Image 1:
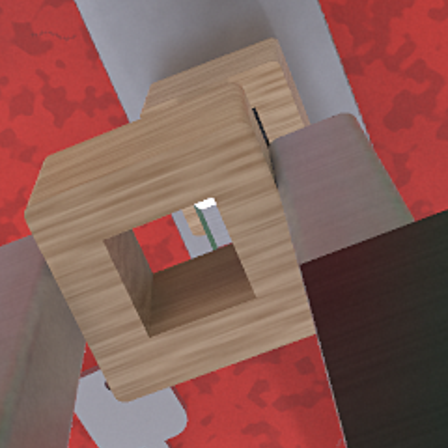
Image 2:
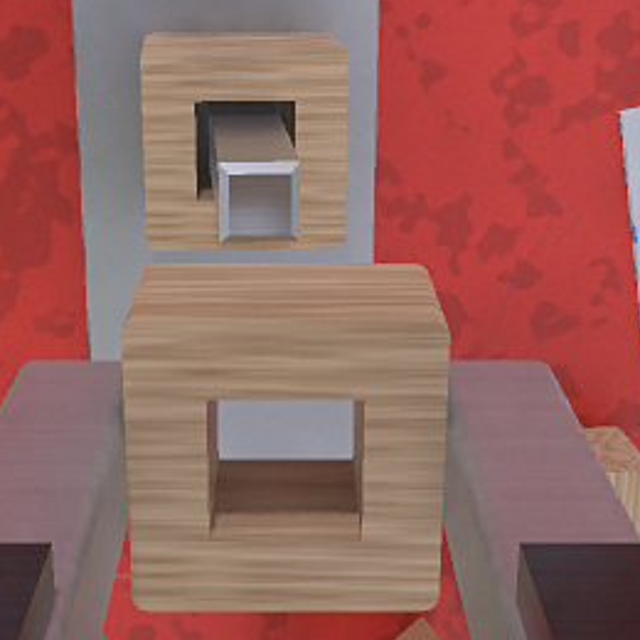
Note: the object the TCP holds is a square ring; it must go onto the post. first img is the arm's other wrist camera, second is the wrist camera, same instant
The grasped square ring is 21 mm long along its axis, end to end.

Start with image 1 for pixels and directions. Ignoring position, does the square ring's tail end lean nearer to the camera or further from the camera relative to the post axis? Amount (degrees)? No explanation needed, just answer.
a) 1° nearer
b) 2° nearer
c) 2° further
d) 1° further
b
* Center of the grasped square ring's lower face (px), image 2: [285, 396]
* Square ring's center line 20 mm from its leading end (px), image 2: [285, 467]
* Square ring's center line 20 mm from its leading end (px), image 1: [180, 265]
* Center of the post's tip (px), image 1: [230, 221]
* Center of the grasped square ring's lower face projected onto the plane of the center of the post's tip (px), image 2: [268, 319]

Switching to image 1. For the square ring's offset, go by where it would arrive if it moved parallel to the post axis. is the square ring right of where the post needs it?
no

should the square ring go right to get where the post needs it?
yes
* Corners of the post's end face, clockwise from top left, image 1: [200, 209], [242, 194], [258, 232], [217, 247]
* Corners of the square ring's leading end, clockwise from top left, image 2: [141, 263], [429, 263], [419, 521], [151, 521]
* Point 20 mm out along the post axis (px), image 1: [226, 269]
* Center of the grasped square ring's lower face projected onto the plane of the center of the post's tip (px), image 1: [191, 147]
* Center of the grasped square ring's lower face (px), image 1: [180, 212]
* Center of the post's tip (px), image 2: [260, 204]
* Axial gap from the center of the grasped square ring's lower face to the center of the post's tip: 29.8 mm
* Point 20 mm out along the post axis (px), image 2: [270, 242]

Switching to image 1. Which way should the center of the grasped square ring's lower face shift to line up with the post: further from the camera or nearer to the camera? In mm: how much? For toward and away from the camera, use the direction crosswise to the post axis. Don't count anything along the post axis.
Further, 14.0 mm

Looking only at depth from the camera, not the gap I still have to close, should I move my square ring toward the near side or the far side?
Toward the far side.

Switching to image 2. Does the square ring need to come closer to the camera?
Yes.

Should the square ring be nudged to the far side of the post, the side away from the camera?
No
